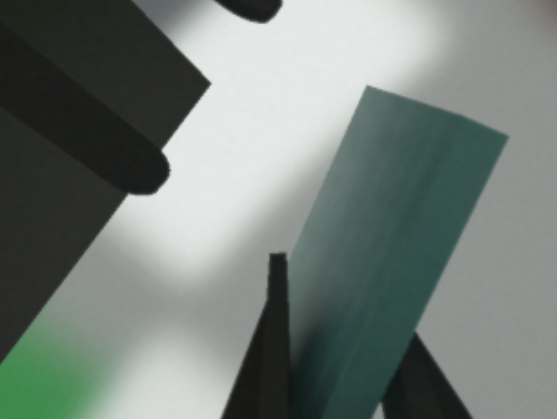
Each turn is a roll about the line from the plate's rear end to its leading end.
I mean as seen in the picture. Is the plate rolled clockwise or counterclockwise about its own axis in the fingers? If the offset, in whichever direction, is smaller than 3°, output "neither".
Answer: Clockwise
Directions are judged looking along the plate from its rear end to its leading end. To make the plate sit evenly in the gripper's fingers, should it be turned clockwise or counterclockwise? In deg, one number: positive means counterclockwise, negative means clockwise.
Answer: +25
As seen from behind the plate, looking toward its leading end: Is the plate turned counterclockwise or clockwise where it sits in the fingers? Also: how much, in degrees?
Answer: 25° clockwise
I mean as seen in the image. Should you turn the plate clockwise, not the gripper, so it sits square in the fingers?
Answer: No
